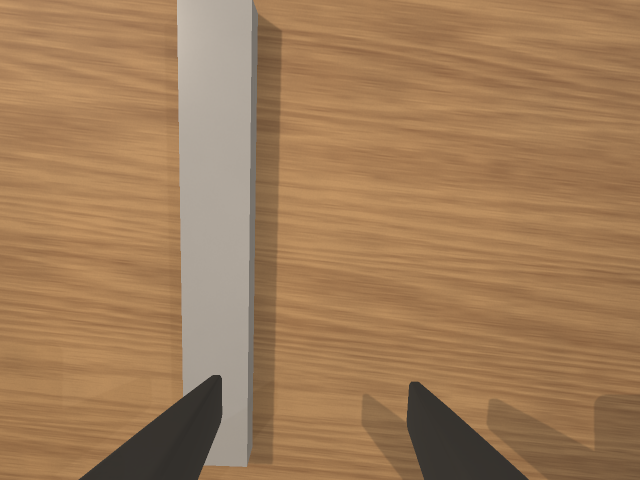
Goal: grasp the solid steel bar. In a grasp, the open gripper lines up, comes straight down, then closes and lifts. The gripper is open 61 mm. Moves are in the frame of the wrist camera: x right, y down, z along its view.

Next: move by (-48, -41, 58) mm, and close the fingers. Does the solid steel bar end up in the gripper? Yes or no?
Yes

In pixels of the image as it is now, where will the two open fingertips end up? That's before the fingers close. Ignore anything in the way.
(153, 262) and (279, 266)
